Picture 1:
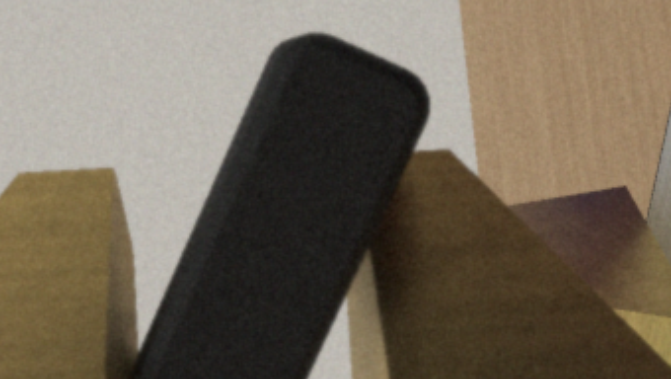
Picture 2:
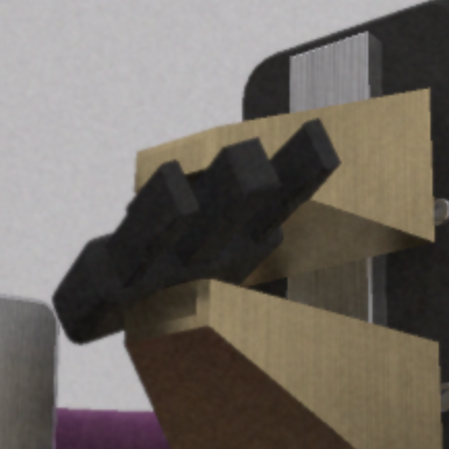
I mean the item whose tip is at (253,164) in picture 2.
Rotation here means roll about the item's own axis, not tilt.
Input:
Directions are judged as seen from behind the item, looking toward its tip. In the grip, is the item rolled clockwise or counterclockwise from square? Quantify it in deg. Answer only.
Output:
clockwise, 27°
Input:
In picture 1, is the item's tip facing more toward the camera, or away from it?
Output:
away
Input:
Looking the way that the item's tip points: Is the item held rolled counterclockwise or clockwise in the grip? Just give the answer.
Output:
clockwise
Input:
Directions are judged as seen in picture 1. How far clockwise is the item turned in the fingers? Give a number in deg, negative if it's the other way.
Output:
27
